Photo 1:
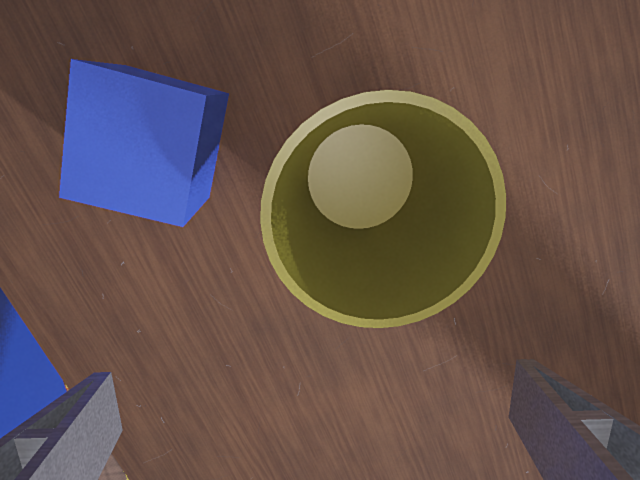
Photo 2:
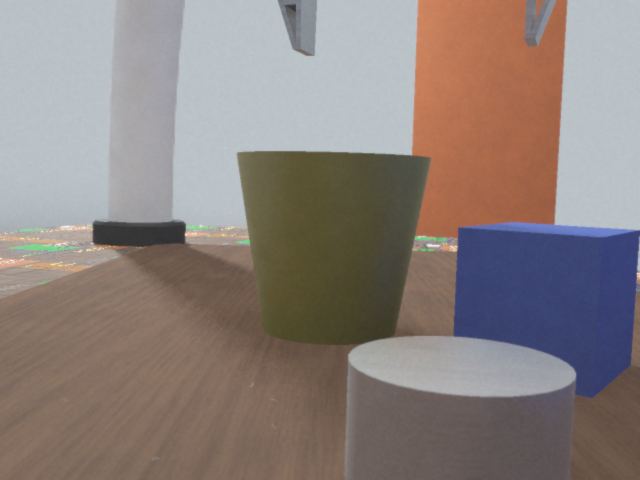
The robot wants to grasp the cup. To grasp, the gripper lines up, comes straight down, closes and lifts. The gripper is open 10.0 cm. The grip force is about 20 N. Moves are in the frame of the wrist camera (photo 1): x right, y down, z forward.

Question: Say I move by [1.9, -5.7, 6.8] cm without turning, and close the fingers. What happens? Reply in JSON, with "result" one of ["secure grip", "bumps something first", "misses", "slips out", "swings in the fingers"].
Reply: {"result": "secure grip"}

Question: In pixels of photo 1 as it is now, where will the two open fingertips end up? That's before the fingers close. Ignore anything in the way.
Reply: [240, 198] and [488, 192]

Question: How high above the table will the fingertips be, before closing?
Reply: 4.3 cm

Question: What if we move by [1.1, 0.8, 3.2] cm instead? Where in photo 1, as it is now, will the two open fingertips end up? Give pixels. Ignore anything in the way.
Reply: [196, 392] and [505, 382]

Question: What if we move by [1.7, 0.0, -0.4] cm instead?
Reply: [179, 408] and [589, 394]

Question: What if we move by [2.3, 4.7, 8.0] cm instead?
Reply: [254, 443] and [486, 435]

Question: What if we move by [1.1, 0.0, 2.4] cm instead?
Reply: [189, 373] and [516, 363]
